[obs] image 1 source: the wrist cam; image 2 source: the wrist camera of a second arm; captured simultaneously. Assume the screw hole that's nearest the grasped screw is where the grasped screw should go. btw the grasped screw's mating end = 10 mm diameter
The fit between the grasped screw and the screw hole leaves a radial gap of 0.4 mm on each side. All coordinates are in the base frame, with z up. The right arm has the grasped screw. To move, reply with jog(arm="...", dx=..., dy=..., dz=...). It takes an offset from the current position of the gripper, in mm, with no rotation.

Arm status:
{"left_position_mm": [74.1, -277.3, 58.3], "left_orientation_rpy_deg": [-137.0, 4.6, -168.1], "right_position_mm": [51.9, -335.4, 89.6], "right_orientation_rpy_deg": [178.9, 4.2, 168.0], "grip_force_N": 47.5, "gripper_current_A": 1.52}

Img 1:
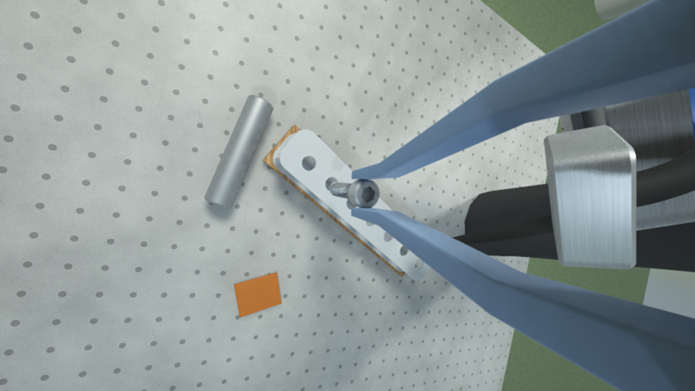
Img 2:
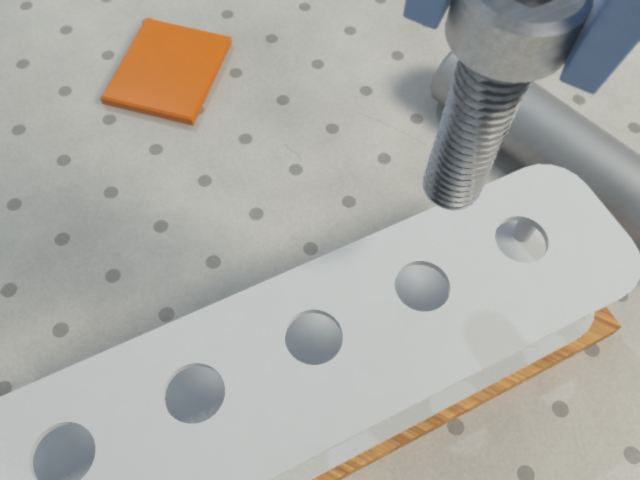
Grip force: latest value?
47.5 N
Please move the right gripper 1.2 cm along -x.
jog(arm="right", dx=-12.0, dy=0.0, dz=0.0)
